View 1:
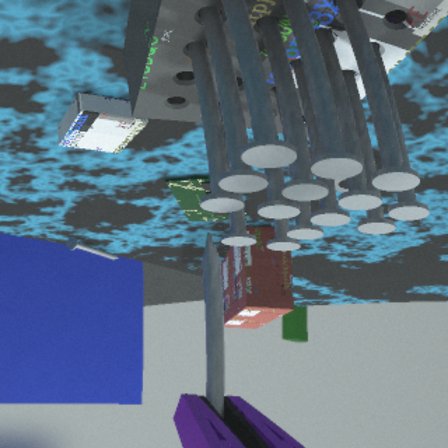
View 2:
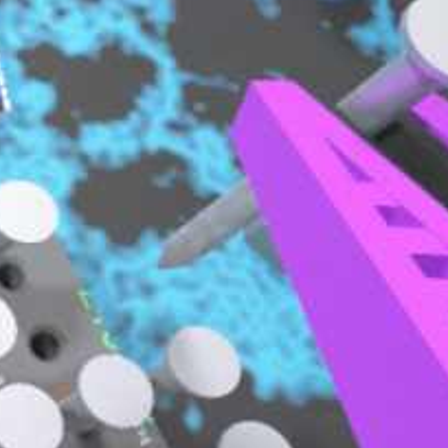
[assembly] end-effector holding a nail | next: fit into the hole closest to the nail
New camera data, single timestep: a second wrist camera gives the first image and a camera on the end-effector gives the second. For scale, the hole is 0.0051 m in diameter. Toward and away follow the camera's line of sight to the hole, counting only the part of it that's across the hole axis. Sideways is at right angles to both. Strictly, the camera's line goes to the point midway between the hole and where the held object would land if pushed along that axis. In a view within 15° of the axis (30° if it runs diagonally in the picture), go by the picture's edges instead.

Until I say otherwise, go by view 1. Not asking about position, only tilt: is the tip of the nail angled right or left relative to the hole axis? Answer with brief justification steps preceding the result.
Tip at (208, 232)
30 mm back along its center line: (215, 370)
If it were straight, that would be at (211, 370)
The difference has a component of 3.7 px right
At about 4.44 px/mm, that's 3.7 / 4.44 = 0.8 mm
Its tail end leans asin(0.8 / 30) = 2° that way, so its tip points left
So: Left

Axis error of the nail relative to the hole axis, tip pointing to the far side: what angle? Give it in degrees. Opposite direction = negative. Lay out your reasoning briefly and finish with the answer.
If it were straight, the nail would be seen about 74° from end-on
It's seen about 76° from end-on
Its tail end leans 76 - 74 = 2° to the far side, so its tip points to the near side
So: -2

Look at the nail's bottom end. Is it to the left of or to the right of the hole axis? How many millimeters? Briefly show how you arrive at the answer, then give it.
Tip at (208, 232), hole at (186, 78)
Gap along the axis ≈ 39.4 mm
Pushed straight in, it lands at (189, 78)
Its miss has a component of 2.5 px right
Scale that way ≈ 4.03 px/mm
Offset = 2.5 / 4.03 = 0.6 mm
So: Right, 0.6 mm
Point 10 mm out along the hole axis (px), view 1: (192, 114)
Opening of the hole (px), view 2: (47, 344)
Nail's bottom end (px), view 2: (158, 267)
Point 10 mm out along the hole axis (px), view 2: (71, 327)
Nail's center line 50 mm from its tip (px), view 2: (412, 76)
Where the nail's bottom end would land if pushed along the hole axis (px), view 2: (44, 347)

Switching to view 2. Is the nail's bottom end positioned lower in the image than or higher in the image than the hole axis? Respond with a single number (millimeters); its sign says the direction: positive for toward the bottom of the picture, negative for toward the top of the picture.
0.4
